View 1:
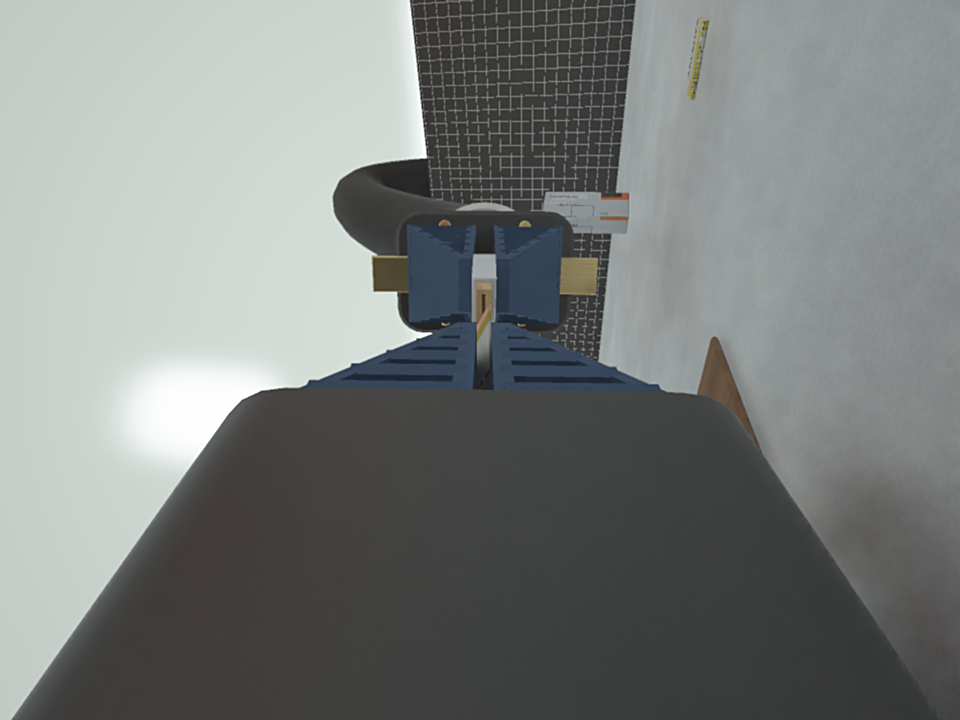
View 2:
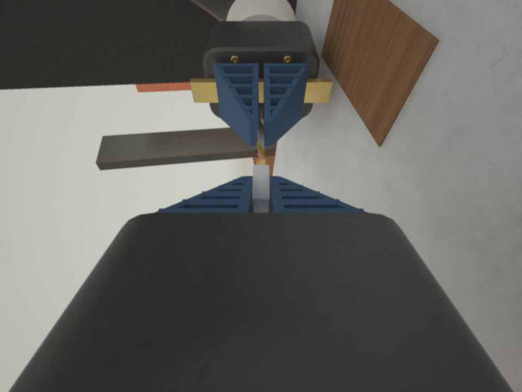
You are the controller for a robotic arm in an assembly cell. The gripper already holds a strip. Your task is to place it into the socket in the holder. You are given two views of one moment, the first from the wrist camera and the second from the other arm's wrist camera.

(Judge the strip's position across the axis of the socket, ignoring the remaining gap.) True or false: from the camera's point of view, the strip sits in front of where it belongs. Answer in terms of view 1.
True
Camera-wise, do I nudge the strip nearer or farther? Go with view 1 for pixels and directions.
farther
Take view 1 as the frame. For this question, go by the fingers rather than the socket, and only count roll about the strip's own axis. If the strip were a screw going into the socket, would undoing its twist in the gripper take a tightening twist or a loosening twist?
It would take a loosening twist of 25 degrees.
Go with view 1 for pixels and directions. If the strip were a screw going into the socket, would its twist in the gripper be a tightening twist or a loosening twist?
It would be a tightening twist of 25 degrees.
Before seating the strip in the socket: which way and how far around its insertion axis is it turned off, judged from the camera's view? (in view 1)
clockwise 25°
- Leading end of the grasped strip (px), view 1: (483,315)
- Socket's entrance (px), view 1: (483,307)
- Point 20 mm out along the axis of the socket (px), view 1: (483,340)
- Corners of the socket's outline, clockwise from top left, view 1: (482,294), (485,294), (485,320), (481,320)
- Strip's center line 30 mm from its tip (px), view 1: (482,373)
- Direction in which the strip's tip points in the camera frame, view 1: [0.01, -0.54, 0.84]
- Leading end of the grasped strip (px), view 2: (260,158)
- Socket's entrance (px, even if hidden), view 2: (260,168)
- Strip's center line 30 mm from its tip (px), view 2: (260,124)
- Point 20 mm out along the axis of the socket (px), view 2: (260,142)
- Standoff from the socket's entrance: 9.0 mm
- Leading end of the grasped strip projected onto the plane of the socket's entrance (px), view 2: (260,170)
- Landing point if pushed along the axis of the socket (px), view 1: (483,302)
